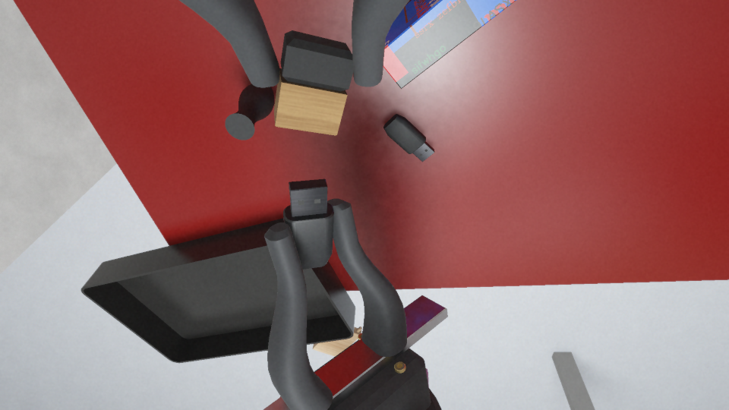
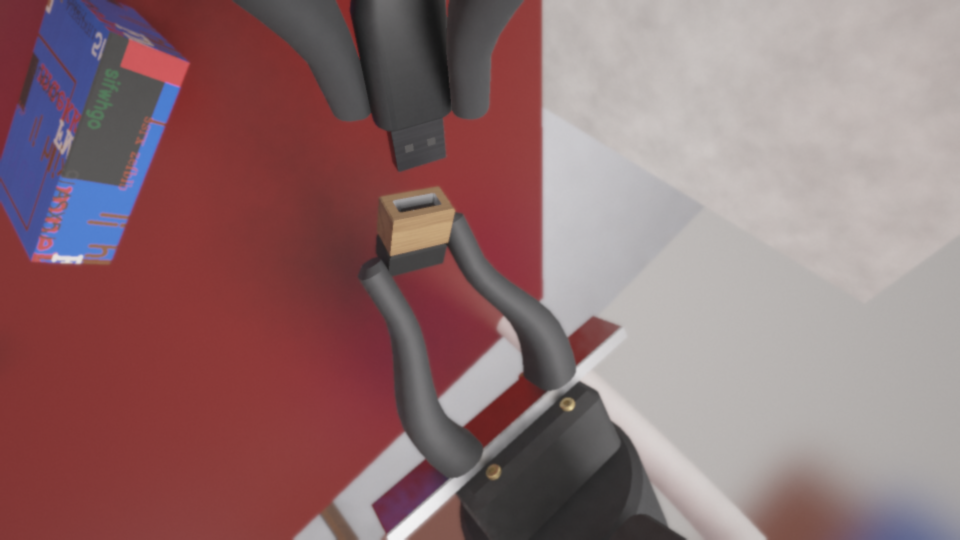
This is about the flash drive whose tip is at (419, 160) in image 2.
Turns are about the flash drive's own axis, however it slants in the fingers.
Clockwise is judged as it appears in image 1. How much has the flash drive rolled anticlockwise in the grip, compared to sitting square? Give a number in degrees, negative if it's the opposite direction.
-25.2
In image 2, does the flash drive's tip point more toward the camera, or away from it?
away
